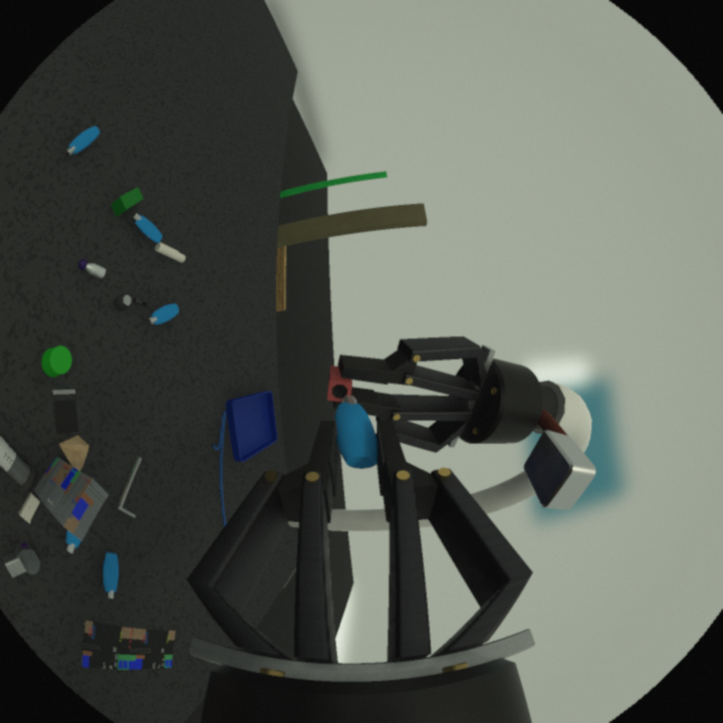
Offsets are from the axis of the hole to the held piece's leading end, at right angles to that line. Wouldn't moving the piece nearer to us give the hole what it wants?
Yes

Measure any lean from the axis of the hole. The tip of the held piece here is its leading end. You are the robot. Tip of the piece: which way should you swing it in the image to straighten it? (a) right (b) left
a

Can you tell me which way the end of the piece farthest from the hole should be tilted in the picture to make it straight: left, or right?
Left

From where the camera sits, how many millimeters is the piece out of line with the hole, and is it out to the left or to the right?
5.2 mm, to the right

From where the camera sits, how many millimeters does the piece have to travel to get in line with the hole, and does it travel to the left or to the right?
5.2 mm, to the left

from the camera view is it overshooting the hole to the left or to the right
to the right
